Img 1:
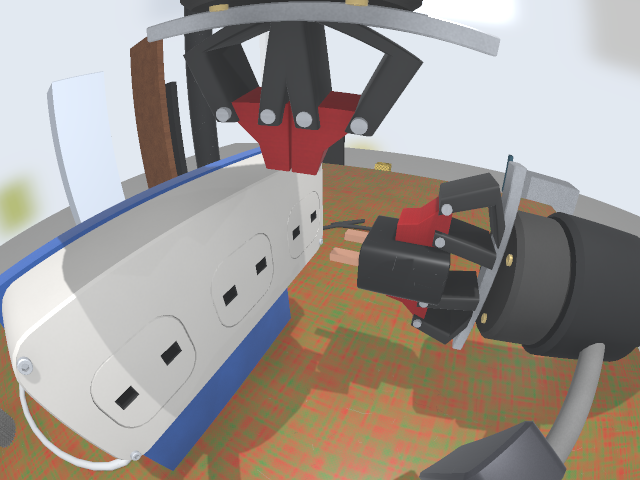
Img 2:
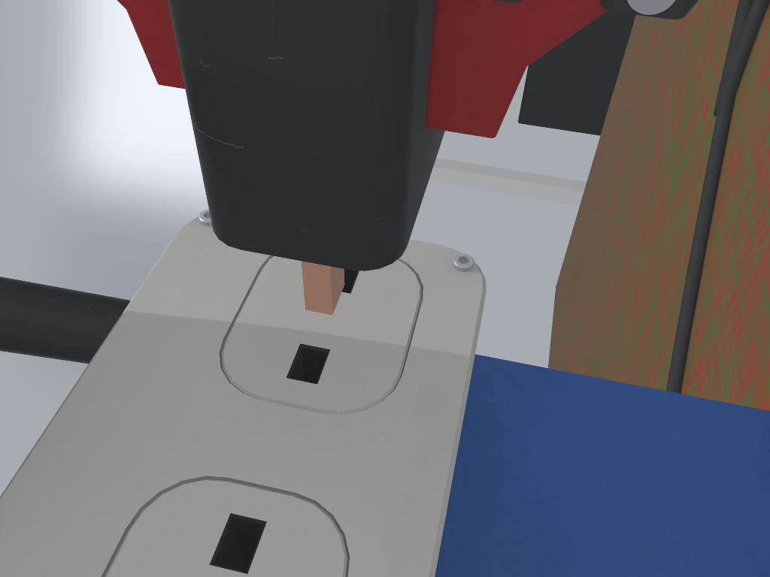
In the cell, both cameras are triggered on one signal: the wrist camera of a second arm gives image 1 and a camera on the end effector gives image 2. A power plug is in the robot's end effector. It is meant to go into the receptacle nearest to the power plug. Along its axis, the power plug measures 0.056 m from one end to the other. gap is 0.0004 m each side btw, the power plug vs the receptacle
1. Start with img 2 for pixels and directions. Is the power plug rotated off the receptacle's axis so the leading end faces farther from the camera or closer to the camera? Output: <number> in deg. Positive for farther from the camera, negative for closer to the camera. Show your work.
If it were straight, the power plug would be seen about 48° from end-on
It's seen about 48° from end-on
Its tail end leans 48 - 48 = 0°
Final answer: 0
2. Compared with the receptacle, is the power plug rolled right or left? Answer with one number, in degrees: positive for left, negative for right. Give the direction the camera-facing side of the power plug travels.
1
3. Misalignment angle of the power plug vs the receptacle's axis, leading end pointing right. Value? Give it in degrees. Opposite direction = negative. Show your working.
Leading end at [346, 250]
30 mm back along its center line: [341, 74]
If it were straight, that would be at [343, 75]
The difference has a component of 2.0 px left
At about 7.93 px/mm, that's 2.0 / 7.93 = 0.3 mm
Its tail end leans asin(0.3 / 30) = 1° that way, so its leading end points right
Final answer: 1
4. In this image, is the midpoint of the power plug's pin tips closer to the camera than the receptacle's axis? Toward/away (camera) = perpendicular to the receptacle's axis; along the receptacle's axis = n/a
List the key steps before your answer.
Img 2: leading end at [346, 250], receptacle at [326, 317]
Img 1: leading end at [339, 243], receptacle at [305, 224]
Let g be the gap along the axis, d the offset away from img 2's camera, and s the offset to the right in img 2
s ≈ 3.6 mm
In img 2 it looks 10.4 mm out along the axis: 0.67 g + 0.74 d - 0.02 s = 10.4
In img 1 it looks 6.7 mm across the axis (down is positive): -0.72 d + 0.69 s = 6.7
Solving: g = 22.1 mm, d = -5.9 mm
Final answer: yes
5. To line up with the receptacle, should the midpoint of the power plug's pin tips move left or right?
left
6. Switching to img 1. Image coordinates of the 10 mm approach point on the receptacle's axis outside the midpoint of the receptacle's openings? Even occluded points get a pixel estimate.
[321, 227]
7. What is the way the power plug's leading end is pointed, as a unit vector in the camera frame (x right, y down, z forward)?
[-0.91, -0.18, 0.37]
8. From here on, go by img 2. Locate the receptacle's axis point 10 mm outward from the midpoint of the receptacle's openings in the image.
[324, 279]
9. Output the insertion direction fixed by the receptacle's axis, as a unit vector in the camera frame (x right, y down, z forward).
[-0.04, 0.70, 0.71]
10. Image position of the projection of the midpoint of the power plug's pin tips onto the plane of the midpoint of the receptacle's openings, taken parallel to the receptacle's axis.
[347, 341]
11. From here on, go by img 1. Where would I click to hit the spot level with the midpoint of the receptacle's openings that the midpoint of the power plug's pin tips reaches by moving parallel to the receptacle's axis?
[302, 235]
